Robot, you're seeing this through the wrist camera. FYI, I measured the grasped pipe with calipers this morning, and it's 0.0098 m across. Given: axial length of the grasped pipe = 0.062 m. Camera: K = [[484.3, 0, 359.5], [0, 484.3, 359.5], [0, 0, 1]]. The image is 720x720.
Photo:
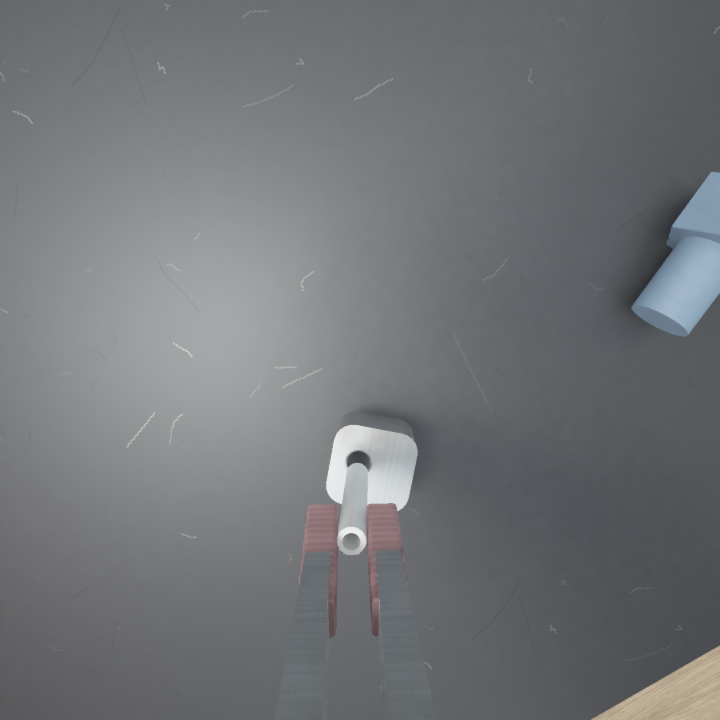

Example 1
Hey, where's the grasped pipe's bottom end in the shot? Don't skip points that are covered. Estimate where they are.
[357, 473]
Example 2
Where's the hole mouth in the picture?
[358, 463]
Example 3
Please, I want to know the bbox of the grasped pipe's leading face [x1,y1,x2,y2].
[346, 463, 368, 483]
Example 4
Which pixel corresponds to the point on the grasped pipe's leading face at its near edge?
[358, 463]
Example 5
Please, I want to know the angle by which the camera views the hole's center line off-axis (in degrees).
19
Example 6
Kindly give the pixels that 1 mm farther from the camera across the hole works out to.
2.0
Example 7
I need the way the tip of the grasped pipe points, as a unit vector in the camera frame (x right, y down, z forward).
[0.03, -0.13, 0.99]
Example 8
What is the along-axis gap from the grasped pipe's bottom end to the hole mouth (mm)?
16.1
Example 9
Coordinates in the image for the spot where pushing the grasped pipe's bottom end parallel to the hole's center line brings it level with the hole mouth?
[358, 461]
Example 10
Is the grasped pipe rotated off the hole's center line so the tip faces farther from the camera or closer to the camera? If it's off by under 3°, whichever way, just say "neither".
neither
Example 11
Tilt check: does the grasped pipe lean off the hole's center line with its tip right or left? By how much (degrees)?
0°
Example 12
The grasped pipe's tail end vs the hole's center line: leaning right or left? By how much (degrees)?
0°
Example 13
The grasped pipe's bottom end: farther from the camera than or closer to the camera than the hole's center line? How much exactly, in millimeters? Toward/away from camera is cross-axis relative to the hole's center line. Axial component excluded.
0.8 mm closer
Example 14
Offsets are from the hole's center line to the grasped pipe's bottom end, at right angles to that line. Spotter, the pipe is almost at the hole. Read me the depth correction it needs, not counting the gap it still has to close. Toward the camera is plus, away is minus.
-0.8 mm
